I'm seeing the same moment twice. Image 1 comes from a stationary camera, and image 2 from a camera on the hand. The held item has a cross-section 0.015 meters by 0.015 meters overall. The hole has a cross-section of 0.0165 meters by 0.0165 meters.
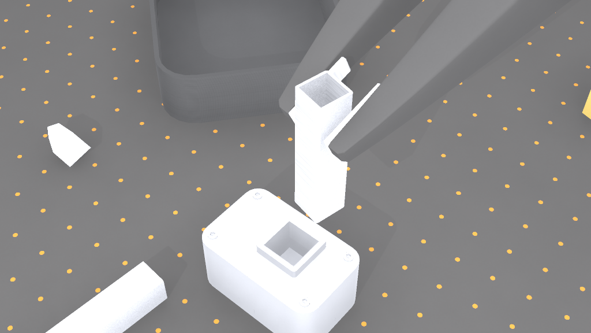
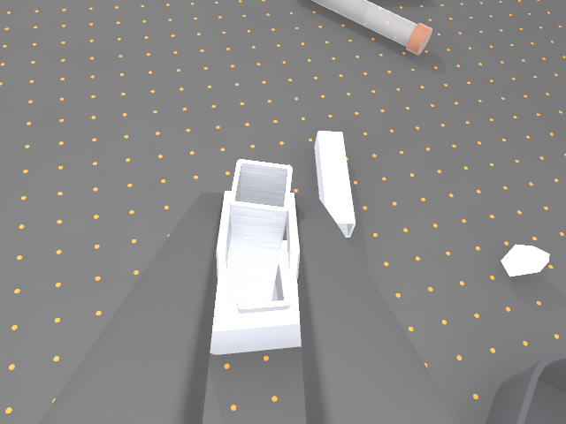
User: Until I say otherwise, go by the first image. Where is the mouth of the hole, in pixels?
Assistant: (291, 242)
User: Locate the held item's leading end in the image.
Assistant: (319, 203)
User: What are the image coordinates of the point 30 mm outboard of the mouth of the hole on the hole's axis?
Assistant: (291, 197)
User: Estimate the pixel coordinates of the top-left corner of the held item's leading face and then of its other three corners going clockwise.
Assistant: (293, 200), (322, 183), (345, 206), (316, 223)
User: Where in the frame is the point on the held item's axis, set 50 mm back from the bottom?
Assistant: (322, 116)
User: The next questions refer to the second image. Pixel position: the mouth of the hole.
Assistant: (262, 283)
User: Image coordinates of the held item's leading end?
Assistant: (252, 286)
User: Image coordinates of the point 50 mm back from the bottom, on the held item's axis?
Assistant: (259, 212)
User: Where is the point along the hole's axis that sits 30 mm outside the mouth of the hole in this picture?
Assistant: (266, 248)
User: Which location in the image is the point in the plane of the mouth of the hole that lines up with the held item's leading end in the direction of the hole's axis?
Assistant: (250, 308)
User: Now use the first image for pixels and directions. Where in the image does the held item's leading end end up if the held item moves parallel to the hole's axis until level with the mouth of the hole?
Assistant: (318, 234)
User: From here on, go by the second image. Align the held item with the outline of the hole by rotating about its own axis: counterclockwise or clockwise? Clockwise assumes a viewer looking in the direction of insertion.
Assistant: Counterclockwise
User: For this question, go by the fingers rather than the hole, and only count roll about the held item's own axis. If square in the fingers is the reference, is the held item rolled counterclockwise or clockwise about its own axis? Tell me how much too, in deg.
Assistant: Clockwise, 6 degrees
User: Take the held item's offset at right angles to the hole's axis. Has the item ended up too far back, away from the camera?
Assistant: No
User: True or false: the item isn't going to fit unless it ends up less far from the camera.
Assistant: False
